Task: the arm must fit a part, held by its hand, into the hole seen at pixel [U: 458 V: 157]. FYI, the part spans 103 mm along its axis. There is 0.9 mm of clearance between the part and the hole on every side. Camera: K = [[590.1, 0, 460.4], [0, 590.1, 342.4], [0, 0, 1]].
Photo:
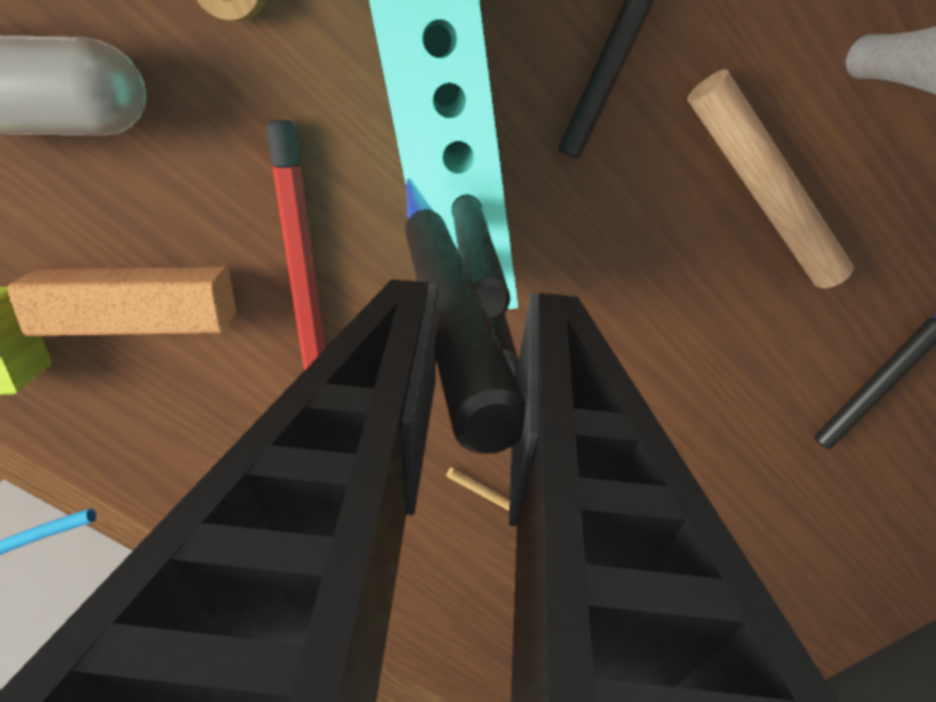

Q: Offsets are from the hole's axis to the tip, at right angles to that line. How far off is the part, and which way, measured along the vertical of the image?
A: 4 mm toward the bottom

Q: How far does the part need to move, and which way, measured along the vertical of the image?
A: 4 mm toward the top

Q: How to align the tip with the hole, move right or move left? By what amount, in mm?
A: 13 mm right

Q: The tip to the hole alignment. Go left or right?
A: right

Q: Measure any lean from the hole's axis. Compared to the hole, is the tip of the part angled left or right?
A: Left.

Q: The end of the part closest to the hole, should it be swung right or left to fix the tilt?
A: It should be swung right.

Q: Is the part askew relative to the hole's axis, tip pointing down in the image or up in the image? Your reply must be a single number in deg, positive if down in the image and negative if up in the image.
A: -2

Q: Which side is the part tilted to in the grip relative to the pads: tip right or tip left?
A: left
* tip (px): (409, 180)
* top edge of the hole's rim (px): (458, 140)
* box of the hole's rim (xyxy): [442, 140, 474, 174]
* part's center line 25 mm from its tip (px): (418, 208)
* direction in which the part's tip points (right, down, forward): [-0.16, -0.48, 0.87]
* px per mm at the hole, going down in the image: 4.0
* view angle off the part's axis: 14°
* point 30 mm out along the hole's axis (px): (464, 180)

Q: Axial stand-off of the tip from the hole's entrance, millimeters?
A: Can't tell exactly when looking along the axis: probably 0 to 17 mm. A side view would help.
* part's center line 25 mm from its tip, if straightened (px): (405, 203)
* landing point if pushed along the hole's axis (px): (409, 175)
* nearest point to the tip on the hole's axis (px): (459, 162)
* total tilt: 7°
